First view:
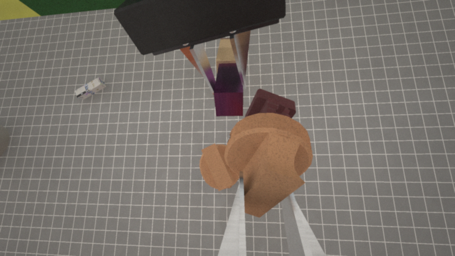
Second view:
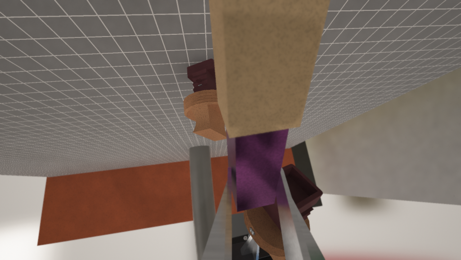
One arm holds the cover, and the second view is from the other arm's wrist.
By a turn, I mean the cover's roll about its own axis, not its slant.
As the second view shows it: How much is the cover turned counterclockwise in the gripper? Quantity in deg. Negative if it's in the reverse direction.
19

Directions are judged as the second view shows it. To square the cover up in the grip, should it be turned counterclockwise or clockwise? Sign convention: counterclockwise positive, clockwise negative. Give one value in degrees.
-19

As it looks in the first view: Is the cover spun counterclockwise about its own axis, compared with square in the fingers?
no

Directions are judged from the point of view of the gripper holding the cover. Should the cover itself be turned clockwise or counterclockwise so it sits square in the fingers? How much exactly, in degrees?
counterclockwise, 19°
